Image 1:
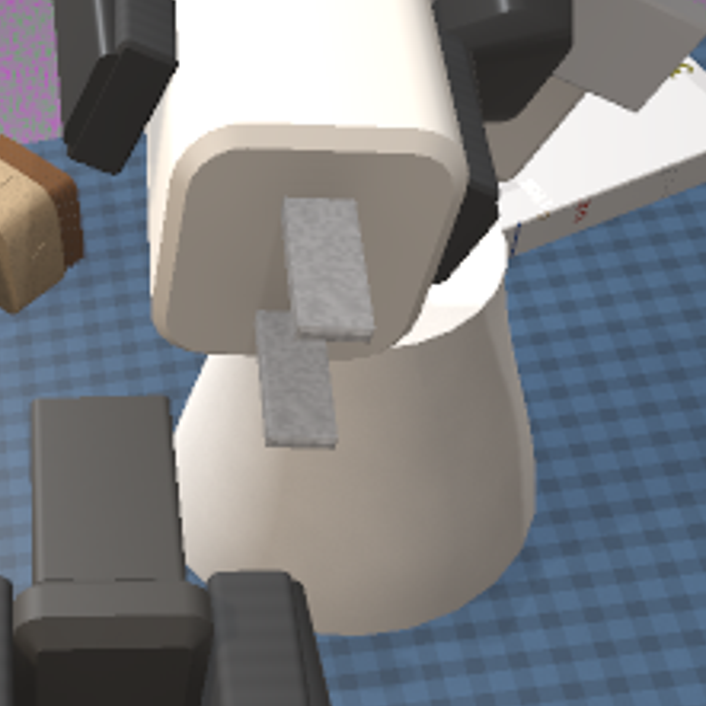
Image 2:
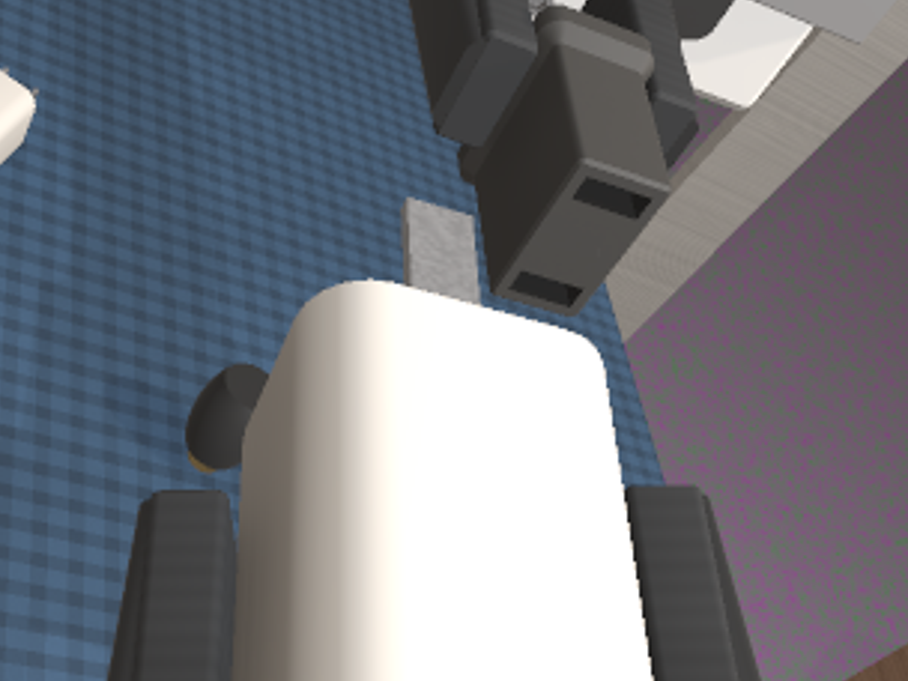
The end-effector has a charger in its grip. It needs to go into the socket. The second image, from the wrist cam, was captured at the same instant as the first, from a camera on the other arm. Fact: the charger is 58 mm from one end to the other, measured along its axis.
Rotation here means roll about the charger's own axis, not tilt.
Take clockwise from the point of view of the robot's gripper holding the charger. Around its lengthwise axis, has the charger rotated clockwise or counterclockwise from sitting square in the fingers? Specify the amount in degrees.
Clockwise, 20°
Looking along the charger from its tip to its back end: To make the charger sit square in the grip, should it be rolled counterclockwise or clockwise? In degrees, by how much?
Clockwise, 20°
